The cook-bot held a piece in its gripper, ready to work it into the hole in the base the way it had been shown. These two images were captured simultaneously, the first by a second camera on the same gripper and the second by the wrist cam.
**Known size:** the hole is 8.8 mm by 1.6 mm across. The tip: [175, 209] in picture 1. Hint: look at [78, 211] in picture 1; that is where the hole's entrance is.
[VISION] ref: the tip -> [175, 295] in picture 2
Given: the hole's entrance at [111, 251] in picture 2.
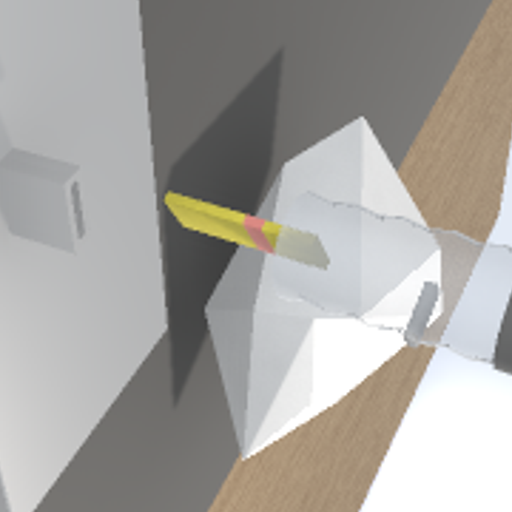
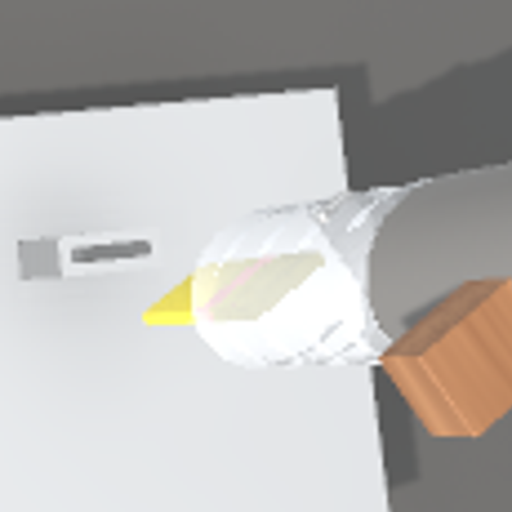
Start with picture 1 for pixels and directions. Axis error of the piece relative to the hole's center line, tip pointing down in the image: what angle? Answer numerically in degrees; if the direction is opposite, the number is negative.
-1

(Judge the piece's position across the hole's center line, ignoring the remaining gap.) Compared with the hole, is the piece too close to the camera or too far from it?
Too far

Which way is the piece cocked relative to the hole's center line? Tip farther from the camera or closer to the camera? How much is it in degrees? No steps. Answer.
Farther, 1°

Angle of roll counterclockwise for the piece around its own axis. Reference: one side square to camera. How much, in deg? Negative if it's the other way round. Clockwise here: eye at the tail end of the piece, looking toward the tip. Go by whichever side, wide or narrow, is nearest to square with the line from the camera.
-17

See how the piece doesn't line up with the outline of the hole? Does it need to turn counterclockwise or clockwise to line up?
clockwise

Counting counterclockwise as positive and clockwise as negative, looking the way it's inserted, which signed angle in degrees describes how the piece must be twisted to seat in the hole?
-30°
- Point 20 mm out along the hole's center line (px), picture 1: [220, 252]
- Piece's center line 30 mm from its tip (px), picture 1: [410, 279]
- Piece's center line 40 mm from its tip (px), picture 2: [443, 269]
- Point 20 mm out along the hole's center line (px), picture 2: [210, 242]
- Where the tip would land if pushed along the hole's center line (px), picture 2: [120, 297]
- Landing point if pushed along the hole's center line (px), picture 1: [96, 187]

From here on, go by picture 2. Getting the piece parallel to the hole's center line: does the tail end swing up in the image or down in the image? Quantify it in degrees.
Down, 2°

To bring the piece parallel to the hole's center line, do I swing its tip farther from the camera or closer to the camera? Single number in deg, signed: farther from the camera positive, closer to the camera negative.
0
